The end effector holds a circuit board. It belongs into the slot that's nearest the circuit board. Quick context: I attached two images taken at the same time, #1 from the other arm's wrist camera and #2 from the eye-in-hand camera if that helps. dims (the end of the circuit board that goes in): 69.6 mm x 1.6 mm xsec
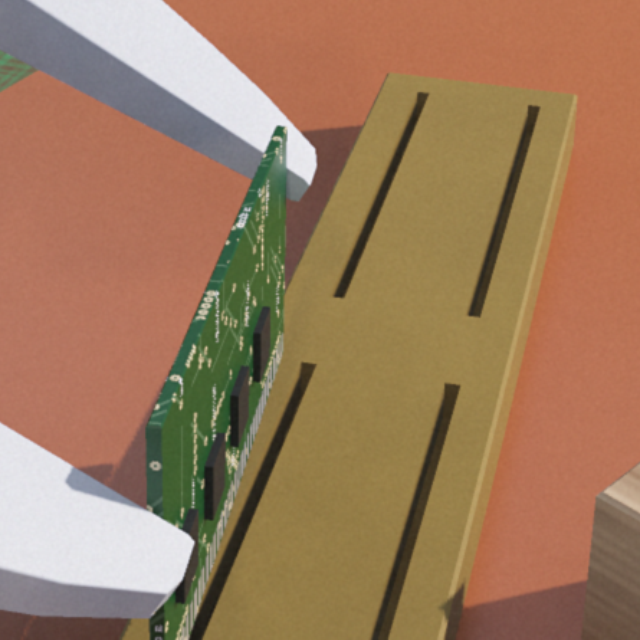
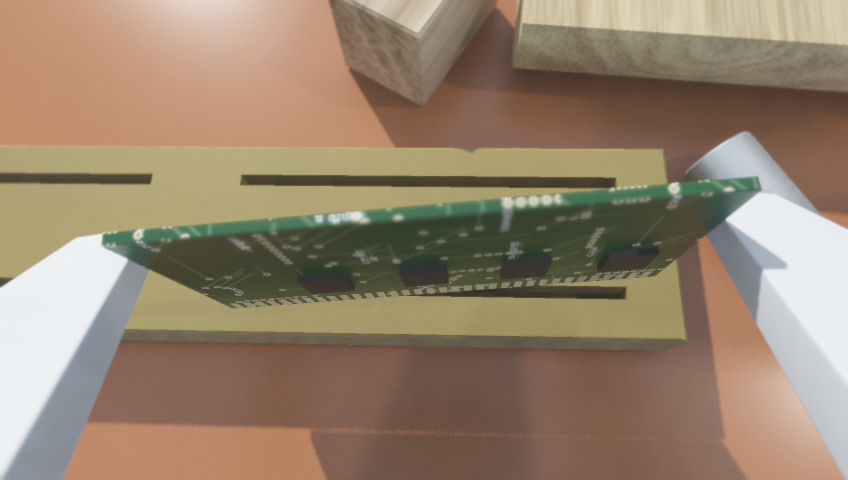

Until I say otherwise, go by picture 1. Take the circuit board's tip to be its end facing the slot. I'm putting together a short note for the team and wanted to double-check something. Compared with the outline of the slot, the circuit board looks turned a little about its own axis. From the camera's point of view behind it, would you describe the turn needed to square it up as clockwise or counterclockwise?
Clockwise

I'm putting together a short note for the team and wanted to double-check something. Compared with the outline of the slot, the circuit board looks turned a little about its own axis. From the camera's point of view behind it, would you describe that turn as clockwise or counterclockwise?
Counterclockwise

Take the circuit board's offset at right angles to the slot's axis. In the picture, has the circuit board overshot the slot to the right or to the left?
It has overshot to the left.

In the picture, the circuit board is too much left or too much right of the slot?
Too much left

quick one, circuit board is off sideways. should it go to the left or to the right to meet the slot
to the right

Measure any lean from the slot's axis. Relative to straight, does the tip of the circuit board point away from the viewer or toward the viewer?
toward

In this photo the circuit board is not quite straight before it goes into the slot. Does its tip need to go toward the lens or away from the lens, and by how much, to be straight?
Away from the lens, 3°

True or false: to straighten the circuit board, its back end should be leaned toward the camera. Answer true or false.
true

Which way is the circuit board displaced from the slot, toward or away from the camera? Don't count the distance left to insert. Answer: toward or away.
toward

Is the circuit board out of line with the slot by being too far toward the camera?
Yes
